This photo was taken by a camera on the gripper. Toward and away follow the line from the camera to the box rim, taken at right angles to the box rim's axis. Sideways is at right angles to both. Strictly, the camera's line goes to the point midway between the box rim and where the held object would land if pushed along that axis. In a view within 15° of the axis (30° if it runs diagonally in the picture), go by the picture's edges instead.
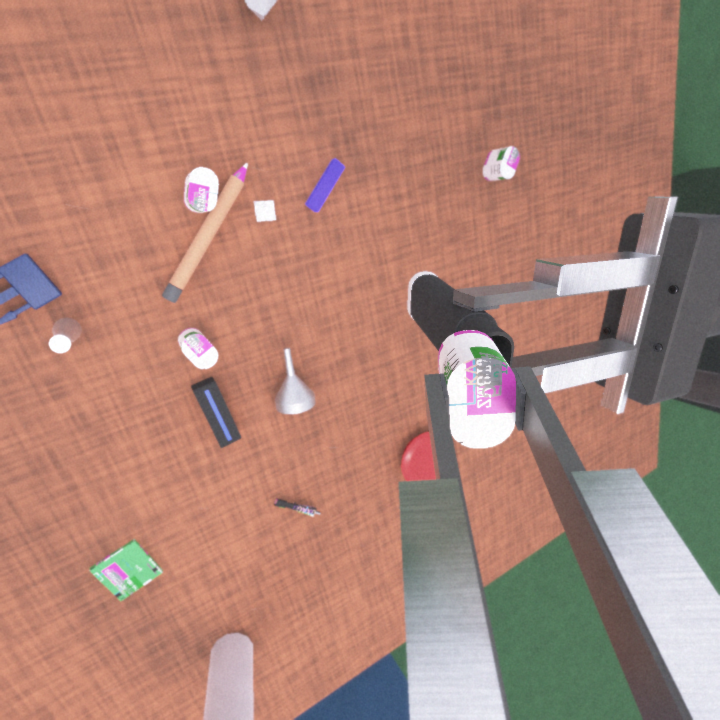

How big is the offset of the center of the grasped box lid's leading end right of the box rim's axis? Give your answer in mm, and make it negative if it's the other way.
-9.4
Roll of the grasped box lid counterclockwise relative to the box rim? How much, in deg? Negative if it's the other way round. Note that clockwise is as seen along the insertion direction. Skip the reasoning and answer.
6.5
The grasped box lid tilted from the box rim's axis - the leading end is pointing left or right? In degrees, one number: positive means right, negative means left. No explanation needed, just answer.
7.1
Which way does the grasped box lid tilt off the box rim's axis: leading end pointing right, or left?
Right
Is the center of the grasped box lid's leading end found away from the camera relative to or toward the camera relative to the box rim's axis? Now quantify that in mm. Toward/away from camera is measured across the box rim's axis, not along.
9.8 mm toward
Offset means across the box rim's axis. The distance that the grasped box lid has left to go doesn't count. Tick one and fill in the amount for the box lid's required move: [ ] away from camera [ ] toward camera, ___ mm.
Away from camera, 9.8 mm
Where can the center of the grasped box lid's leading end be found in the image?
(467, 370)
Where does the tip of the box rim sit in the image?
(492, 364)
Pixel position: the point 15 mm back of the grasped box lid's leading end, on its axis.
(474, 386)
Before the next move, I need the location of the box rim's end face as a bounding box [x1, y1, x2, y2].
[472, 331, 514, 395]
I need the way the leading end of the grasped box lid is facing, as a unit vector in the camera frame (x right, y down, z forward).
[0.06, -0.37, 0.93]
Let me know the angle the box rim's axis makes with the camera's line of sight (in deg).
32.0
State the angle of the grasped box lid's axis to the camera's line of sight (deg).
25.2
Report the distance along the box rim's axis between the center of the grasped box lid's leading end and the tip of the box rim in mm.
6.8 mm
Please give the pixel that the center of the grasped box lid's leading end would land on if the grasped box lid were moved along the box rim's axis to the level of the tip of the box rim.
(461, 364)
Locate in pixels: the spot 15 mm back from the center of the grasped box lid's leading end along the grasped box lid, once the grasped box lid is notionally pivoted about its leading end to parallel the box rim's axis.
(480, 386)
